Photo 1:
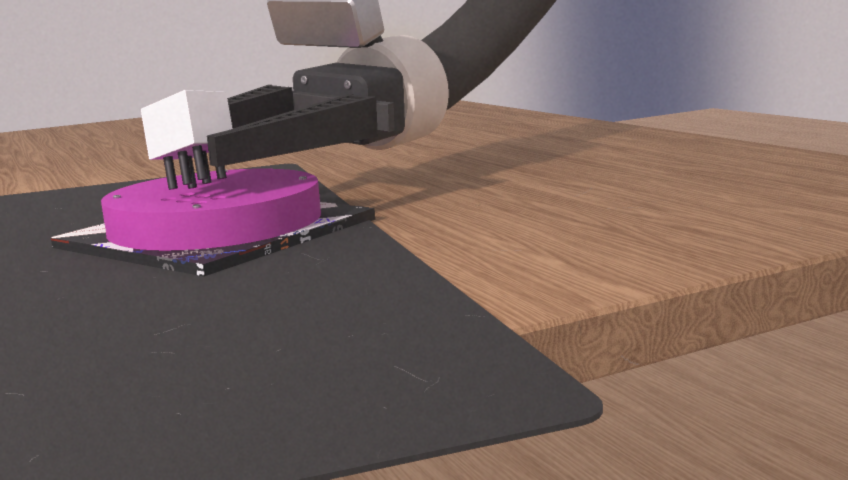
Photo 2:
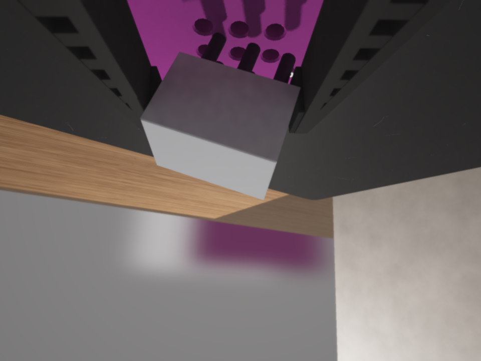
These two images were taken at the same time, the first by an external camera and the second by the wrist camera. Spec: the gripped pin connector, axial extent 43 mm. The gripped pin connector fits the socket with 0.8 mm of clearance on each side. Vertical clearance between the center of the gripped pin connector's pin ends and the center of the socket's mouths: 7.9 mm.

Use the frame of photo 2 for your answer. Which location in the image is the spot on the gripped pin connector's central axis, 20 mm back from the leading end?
(233, 105)
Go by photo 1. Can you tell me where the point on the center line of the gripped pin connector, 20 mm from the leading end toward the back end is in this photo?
(190, 144)
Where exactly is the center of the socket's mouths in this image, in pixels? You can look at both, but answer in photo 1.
(193, 198)
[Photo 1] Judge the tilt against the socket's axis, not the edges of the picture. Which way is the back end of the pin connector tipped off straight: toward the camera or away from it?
The back end is tipped away from the camera.
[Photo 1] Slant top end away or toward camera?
toward
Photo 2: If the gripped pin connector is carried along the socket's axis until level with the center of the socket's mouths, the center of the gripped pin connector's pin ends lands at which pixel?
(252, 43)
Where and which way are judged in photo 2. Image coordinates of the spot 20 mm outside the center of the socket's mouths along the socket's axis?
(235, 91)
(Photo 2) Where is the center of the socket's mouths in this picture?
(238, 42)
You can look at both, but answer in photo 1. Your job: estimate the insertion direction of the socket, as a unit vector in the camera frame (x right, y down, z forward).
[0.06, 0.97, 0.25]
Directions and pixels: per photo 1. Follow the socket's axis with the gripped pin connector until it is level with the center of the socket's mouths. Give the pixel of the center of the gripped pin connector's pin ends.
(199, 199)
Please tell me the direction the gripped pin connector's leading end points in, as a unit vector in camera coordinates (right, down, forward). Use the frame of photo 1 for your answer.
[0.18, 0.98, -0.04]
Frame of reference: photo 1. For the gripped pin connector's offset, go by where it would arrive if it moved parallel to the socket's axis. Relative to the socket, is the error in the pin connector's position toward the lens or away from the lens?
Toward the lens
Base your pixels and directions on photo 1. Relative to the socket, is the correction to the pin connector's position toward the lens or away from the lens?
Away from the lens
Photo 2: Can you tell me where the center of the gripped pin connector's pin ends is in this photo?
(251, 62)
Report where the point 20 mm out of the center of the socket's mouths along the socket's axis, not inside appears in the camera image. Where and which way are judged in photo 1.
(188, 159)
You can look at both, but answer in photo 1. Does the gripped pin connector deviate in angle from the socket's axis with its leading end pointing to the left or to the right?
right
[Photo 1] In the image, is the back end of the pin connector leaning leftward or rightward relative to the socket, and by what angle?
Leftward, 3°
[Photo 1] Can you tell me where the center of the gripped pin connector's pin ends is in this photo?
(197, 183)
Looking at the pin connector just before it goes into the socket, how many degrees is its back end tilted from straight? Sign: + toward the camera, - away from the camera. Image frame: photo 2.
+9°
